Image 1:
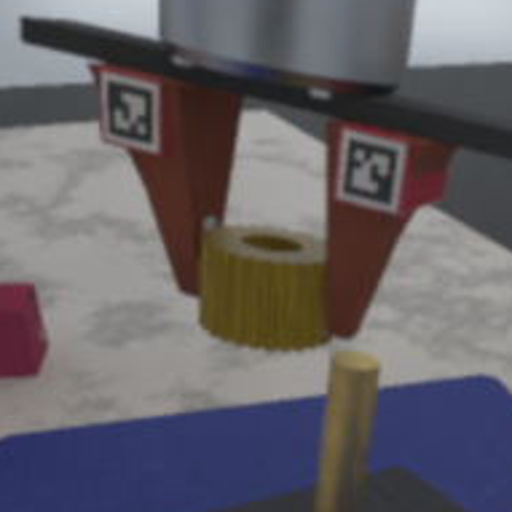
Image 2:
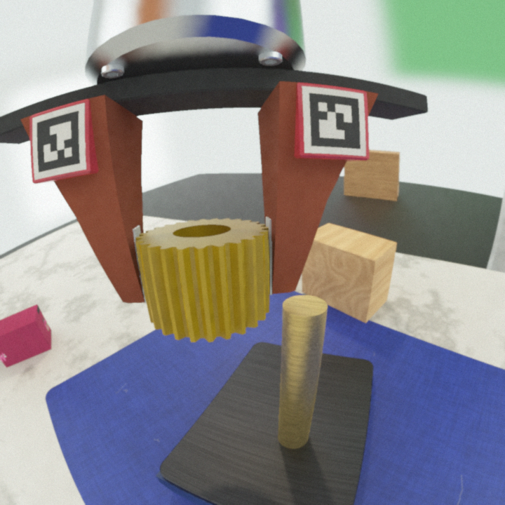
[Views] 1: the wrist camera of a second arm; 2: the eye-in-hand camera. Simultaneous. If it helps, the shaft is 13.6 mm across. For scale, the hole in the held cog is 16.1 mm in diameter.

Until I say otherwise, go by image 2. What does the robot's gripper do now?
Shift the held cog 29 mm right. Then push it straight on.
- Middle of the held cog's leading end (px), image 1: (266, 328)
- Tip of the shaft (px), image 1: (355, 359)
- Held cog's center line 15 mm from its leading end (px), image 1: (270, 275)
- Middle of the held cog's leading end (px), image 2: (209, 307)
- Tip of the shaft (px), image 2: (305, 305)
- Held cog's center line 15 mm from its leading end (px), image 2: (204, 260)
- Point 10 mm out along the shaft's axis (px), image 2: (306, 274)
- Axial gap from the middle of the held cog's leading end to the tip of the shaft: 0 mm
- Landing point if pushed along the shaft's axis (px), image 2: (209, 307)
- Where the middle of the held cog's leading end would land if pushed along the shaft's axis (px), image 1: (266, 328)
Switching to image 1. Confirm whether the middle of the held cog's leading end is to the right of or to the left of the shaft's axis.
Left
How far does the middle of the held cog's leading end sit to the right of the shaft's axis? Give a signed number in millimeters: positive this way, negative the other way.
-25
